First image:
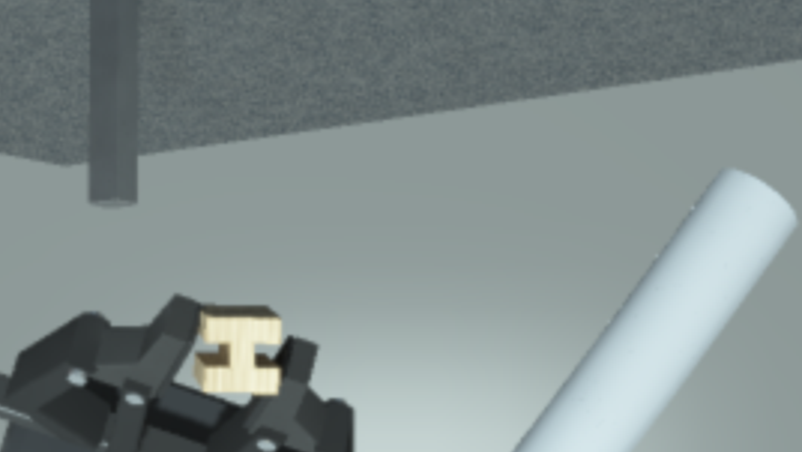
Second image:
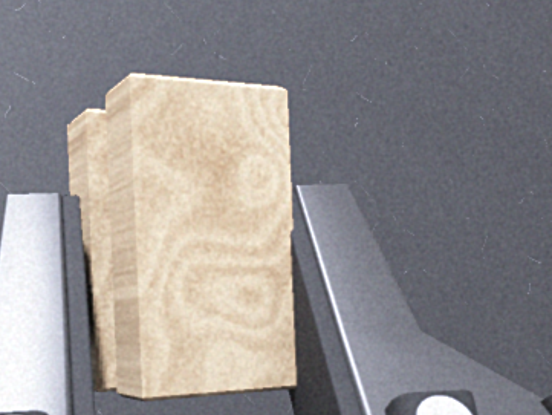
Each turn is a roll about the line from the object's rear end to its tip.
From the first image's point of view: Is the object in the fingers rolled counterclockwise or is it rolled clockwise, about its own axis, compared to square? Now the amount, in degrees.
18° counterclockwise
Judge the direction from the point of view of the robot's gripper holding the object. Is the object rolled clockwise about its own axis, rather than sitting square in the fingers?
yes
